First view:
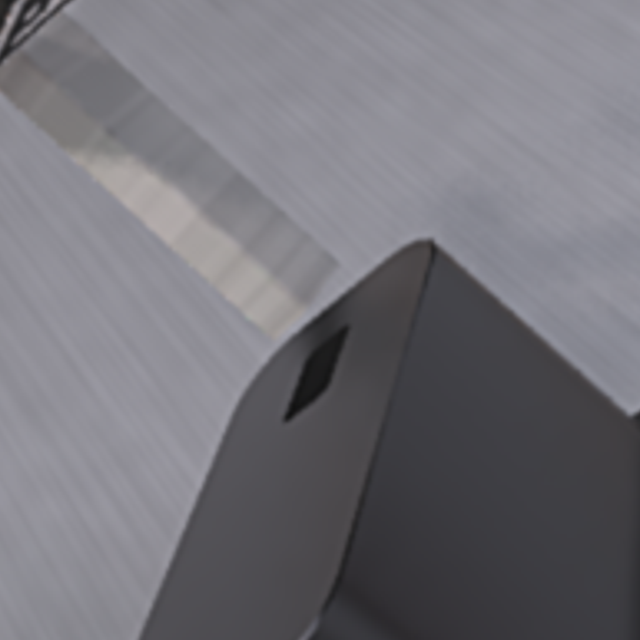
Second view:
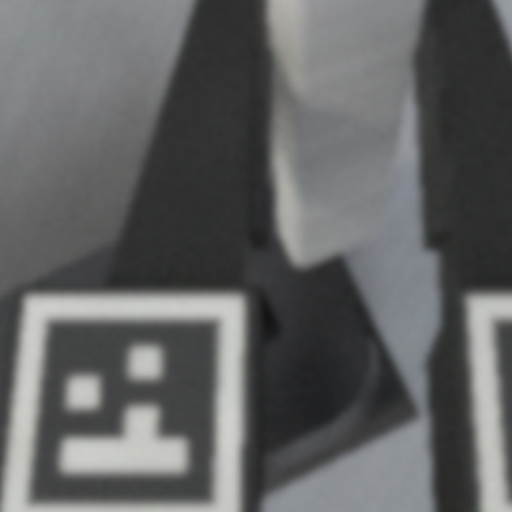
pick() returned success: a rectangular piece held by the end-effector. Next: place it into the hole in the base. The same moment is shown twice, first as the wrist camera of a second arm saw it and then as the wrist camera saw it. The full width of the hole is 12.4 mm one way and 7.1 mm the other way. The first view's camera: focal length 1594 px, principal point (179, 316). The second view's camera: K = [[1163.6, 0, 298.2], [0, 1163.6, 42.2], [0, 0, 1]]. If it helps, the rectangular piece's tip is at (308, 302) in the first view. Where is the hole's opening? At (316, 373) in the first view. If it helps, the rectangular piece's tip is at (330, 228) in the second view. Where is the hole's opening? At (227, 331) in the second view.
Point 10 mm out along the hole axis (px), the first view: (242, 309)
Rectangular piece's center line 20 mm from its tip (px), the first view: (173, 179)
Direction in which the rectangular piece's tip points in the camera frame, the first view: [0.74, 0.67, 0.02]
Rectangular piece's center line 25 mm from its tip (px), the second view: (336, 146)
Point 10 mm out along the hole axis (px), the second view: (212, 320)
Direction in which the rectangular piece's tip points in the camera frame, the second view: [0.00, 0.48, 0.88]
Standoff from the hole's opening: 1.3 mm
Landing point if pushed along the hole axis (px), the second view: (331, 230)
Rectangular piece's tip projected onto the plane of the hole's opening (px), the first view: (316, 309)

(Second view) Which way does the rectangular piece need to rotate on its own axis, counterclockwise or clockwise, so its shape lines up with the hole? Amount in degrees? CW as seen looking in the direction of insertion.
2.1 degrees counterclockwise

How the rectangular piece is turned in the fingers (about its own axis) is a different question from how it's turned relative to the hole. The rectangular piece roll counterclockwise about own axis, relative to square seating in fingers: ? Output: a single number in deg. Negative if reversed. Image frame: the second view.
+22.7

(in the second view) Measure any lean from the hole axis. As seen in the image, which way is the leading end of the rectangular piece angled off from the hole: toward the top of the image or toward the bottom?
bottom

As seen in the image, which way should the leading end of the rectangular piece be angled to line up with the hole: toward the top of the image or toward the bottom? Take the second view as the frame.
top

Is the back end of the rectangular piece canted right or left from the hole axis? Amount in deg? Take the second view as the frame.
6.4 degrees right

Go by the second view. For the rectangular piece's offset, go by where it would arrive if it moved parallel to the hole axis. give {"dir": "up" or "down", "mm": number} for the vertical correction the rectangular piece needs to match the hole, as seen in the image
{"dir": "down", "mm": 12.0}

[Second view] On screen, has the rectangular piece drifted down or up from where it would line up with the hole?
Up

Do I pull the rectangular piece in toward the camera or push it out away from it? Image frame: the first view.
Pull it in toward the camera, 16.8 mm.
